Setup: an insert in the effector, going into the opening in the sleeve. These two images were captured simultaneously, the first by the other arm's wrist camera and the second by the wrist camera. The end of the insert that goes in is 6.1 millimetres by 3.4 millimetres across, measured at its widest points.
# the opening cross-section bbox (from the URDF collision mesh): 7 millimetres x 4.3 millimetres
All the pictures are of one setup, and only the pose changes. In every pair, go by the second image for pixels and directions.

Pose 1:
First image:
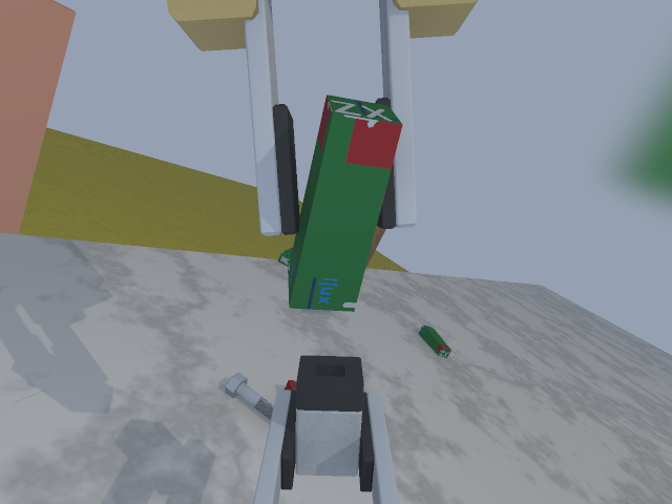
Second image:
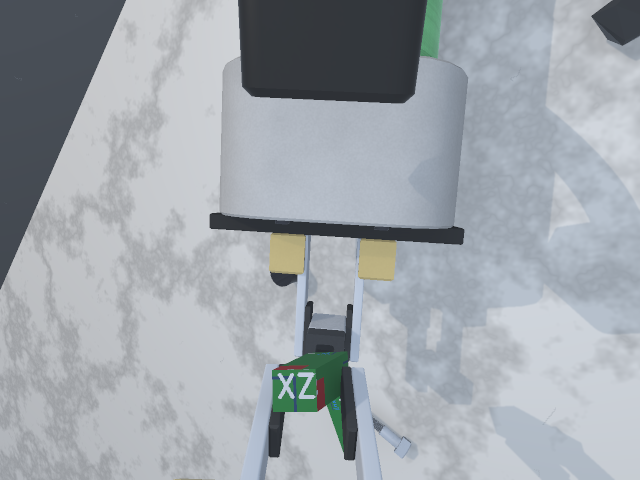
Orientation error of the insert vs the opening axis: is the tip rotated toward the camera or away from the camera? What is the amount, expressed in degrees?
away, 18 degrees

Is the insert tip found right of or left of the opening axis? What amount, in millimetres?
right, 3.5 mm

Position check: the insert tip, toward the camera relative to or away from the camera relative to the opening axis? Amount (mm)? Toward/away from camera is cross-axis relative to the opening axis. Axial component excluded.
toward, 1.4 mm

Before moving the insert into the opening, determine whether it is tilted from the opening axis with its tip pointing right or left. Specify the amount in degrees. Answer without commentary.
right, 11 degrees

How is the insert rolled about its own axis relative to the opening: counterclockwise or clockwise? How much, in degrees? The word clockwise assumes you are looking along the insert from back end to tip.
counterclockwise, 9 degrees

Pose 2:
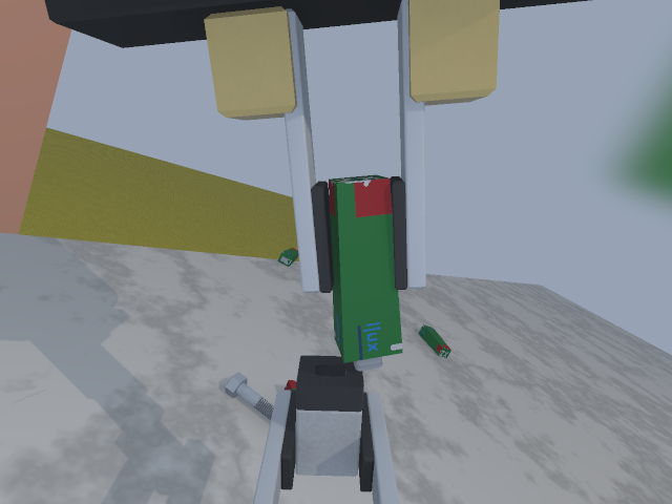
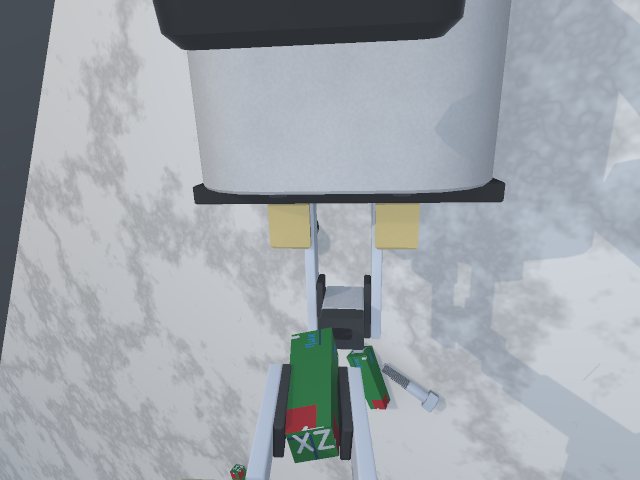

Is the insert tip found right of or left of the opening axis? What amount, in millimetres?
left, 8.1 mm

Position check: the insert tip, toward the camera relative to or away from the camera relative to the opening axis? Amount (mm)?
away, 1.8 mm

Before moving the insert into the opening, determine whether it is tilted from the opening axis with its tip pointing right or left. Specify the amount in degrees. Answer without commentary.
left, 6 degrees

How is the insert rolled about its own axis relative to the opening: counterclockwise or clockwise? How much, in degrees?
counterclockwise, 11 degrees

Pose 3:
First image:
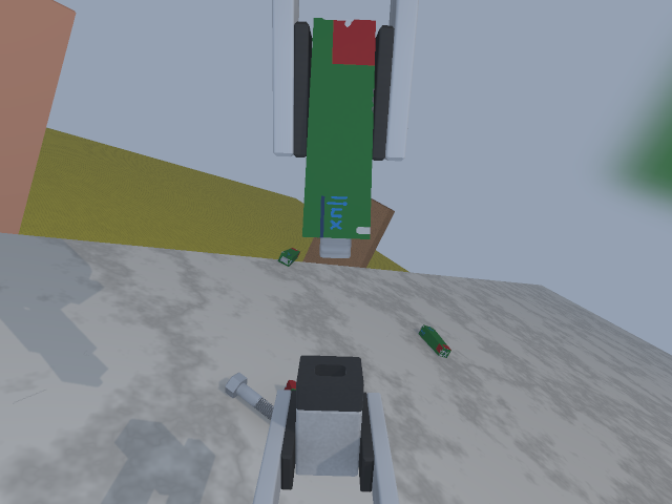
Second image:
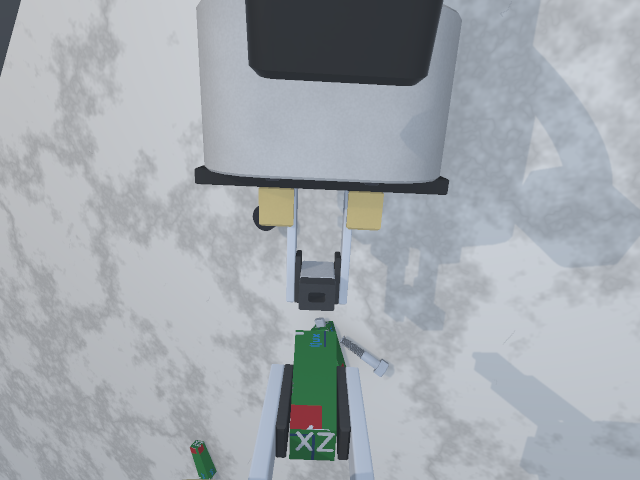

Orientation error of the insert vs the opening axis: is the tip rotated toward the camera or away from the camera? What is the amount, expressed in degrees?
0 degrees

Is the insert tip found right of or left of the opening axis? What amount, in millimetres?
0.0 mm

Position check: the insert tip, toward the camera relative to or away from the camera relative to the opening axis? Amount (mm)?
0.0 mm

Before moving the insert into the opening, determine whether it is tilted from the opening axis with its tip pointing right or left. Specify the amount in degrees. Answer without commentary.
0 degrees

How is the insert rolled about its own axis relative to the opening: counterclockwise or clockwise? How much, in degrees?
0 degrees
